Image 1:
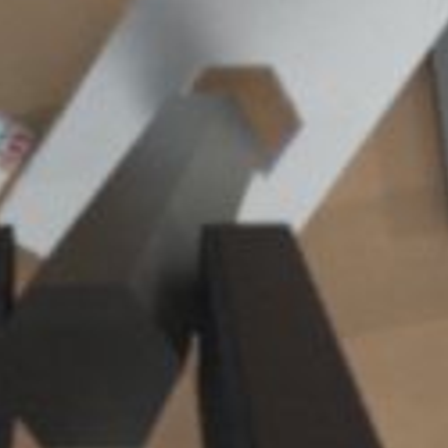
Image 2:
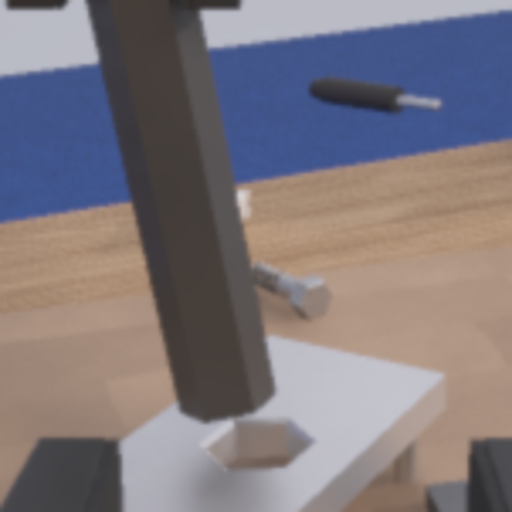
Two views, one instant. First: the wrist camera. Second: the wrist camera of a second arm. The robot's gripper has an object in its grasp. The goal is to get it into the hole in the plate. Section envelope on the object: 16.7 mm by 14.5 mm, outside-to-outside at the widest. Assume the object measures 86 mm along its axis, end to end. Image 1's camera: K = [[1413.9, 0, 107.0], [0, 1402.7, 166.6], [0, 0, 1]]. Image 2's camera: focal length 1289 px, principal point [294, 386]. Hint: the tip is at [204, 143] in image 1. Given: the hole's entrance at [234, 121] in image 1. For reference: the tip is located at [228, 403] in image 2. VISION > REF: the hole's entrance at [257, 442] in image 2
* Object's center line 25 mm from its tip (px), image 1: [180, 187]
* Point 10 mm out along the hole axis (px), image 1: [237, 144]
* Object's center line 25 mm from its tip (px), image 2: [198, 261]
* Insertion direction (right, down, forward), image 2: [0.04, 0.89, 0.46]
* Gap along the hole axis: 8.1 mm
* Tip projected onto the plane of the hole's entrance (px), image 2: [231, 445]
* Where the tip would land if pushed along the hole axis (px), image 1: [203, 125]
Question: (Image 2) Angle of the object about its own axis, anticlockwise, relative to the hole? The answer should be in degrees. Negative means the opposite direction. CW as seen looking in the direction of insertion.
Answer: 7
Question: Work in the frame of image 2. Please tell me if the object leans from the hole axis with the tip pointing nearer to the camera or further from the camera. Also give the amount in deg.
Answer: 7 deg nearer
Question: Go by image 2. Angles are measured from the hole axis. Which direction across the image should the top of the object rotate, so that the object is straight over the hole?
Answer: Right
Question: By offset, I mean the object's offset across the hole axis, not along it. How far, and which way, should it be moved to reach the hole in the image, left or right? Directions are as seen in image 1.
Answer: 4.5 mm right
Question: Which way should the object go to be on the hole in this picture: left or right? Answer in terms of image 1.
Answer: right
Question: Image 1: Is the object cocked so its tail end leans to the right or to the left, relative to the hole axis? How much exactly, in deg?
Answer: 7 deg left
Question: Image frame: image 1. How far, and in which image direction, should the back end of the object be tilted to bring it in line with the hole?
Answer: 7° to the right
